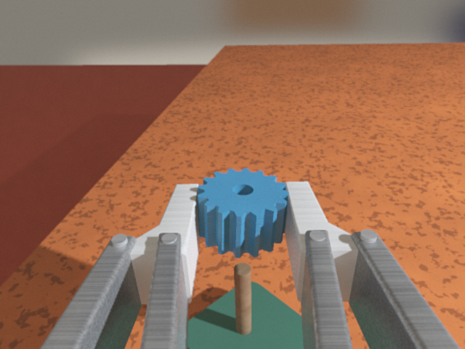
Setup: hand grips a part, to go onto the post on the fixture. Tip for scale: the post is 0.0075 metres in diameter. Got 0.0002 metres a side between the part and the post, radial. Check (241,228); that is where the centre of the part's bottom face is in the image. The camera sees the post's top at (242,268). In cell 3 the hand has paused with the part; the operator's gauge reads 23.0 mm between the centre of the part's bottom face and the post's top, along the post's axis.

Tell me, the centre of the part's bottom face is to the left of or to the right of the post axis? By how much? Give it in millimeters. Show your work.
Bottom at (241,228), post at (242,268)
Gap along the axis ≈ 23.0 mm
Pushed straight on, it lands at (242,271)
Its miss has a component of 0.1 px to the right
Scale that way ≈ 2.31 px/mm
Offset = 0.1 / 2.31 = 0.0 mm
=> 0.0 mm

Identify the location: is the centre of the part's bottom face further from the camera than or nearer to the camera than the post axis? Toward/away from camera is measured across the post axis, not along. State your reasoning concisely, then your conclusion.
Bottom at (241,228), post at (242,268)
Gap along the axis ≈ 23.0 mm
Pushed straight on, it lands at (242,271)
Its miss has a component of 2.5 px nearer to the camera
Scale that way ≈ 1.67 px/mm
Offset = 2.5 / 1.67 = 1.5 mm
=> Nearer

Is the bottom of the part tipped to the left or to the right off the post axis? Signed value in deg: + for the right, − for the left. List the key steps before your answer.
Bottom at (241,228)
10 mm back along its center line: (242,207)
If it were straight, that would be at (240,207)
The difference has a component of 1.3 px to the right
At about 2.59 px/mm, that's 1.3 / 2.59 = 0.5 mm
Its top leans asin(0.5 / 10) = 3° that way, so its bottom points to the left
=> -3

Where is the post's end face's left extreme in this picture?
(233,268)

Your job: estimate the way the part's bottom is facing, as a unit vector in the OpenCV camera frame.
[-0.02, 0.87, 0.49]

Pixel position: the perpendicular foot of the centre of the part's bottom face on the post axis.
(241,226)

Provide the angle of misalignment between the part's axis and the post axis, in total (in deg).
3
